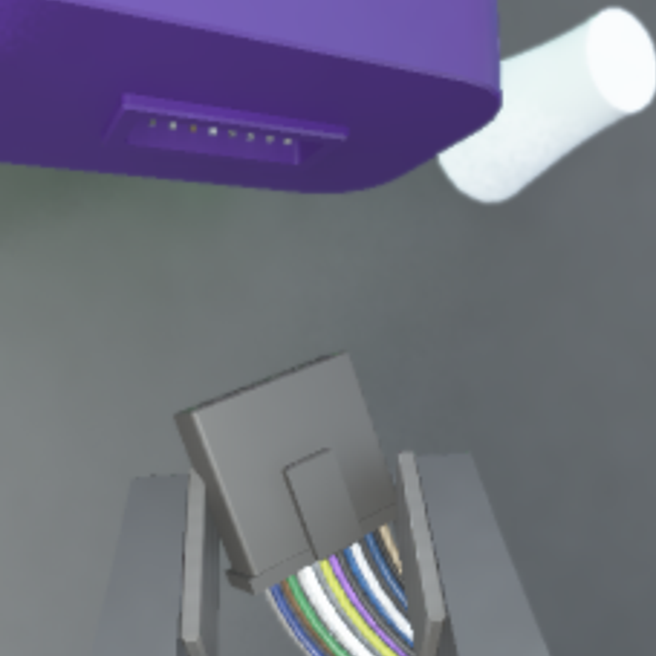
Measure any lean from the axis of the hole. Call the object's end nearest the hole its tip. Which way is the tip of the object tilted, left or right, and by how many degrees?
Left, 16.6 degrees
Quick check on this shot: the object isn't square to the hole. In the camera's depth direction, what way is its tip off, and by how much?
Toward the camera, 6.8°
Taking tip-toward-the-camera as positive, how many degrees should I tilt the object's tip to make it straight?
-6.8 degrees
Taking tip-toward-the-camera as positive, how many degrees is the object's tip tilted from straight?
6.8 degrees
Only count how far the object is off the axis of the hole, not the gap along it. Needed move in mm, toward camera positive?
2.6 mm
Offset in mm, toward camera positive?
-2.6 mm
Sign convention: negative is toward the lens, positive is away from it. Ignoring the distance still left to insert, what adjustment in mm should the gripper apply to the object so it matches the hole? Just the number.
-2.6
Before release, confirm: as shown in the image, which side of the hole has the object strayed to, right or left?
Right
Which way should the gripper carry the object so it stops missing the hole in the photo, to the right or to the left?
It should carry it to the left.
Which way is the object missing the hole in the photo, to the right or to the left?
It's missing it to the right.
